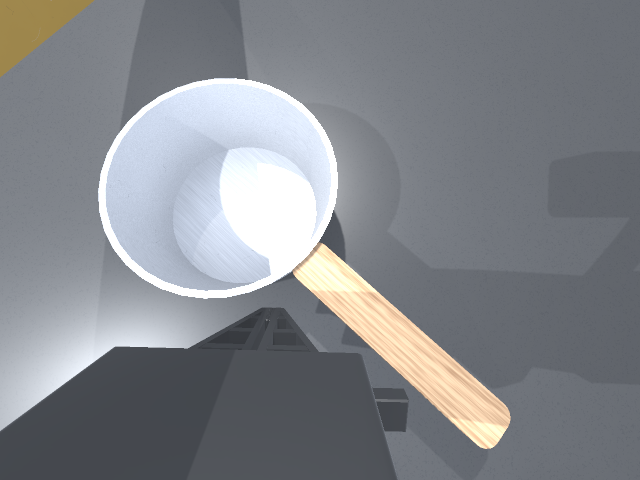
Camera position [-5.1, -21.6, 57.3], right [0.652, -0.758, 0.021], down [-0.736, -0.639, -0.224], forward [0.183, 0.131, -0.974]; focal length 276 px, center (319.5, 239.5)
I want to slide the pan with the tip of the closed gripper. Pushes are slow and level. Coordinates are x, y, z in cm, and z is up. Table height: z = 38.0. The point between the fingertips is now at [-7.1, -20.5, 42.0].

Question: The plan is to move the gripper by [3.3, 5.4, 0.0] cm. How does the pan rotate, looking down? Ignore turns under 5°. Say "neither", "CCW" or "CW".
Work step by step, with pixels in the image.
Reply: The push goes from [273, 320] to [243, 212].
In the image, it goes mostly up.
The center of mass is at [247, 210]. Projected to the push's height, it's at [240, 201].
The push's line passes through the center of mass.
Pushing up, through the center of mass, slides it with almost no turn.
Answer: neither
